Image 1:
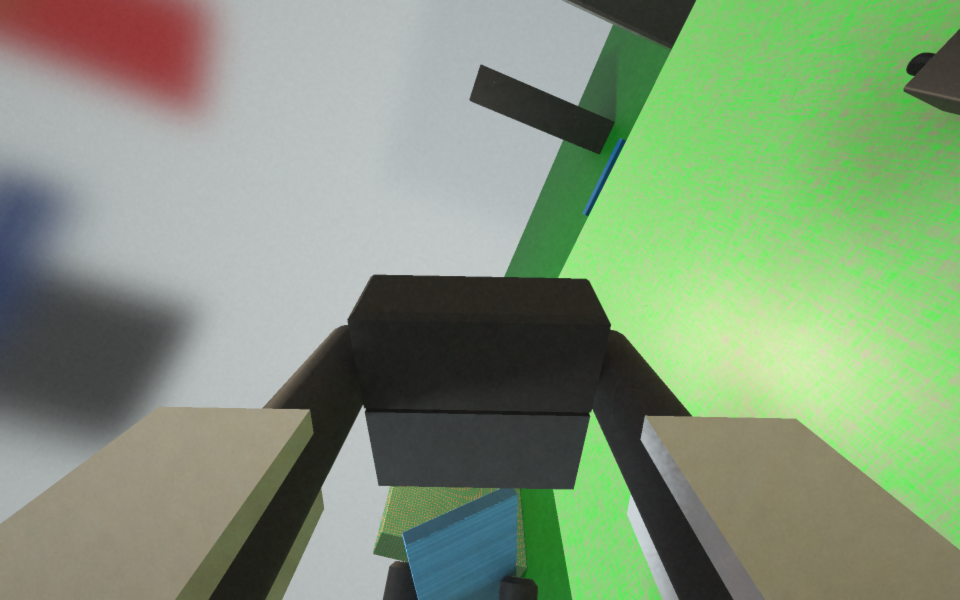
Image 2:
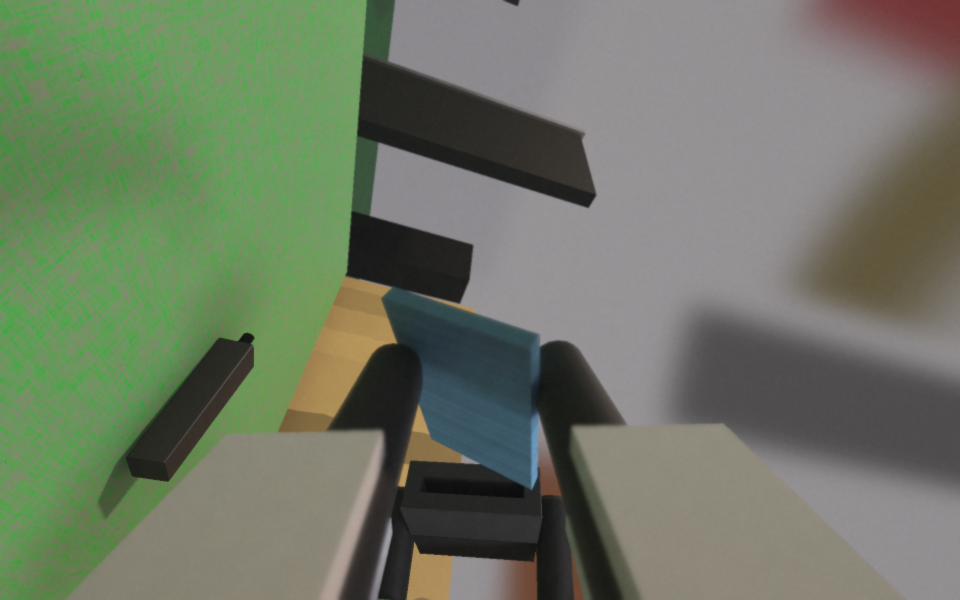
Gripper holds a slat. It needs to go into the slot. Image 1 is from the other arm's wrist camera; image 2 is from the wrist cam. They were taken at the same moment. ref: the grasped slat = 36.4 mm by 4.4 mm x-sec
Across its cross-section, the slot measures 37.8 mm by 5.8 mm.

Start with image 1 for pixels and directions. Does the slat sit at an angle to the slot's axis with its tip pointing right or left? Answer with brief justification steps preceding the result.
Tip at [461, 512]
50 mm back along its center line: [470, 593]
If it were straight, that would be at [462, 591]
The difference has a component of 7.6 px right
At about 2.71 px/mm, that's 7.6 / 2.71 = 2.8 mm
Its tail end leans asin(2.8 / 50) = 3° that way, so its tip points left
So: Left

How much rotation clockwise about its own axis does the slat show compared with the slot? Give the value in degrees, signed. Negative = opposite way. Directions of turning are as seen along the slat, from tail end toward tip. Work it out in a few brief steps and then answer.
Across its tip, its midline runs from [403, 539] to [514, 488]
Matched to the slot, that would run from [402, 513] to [521, 511]
So it's rolled about 25° clockwise
So: 25

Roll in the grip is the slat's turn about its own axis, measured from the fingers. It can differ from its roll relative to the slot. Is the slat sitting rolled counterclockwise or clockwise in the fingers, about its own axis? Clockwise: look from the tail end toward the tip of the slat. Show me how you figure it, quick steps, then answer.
Across its tip, its midline runs from [403, 539] to [514, 488]
Square in the fingers, that would run from [403, 508] to [521, 517]
So it's rolled about 30° clockwise
So: Clockwise
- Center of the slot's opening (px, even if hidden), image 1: [476, 458]
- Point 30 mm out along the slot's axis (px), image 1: [475, 521]
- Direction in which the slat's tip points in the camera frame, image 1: [-0.04, -0.87, -0.50]
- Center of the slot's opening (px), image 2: [472, 487]
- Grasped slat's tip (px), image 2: [481, 457]
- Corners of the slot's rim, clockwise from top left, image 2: [422, 476], [524, 481], [524, 498], [419, 492]
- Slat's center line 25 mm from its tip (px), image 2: [473, 415]
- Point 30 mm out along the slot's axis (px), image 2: [467, 446]
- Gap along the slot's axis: 24.5 mm
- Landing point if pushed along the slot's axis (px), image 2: [483, 489]
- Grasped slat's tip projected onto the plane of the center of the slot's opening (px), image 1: [461, 460]

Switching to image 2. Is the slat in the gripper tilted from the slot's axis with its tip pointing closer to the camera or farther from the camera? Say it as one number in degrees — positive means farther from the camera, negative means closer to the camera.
0

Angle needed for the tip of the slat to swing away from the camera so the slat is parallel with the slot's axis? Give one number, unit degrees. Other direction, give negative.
0
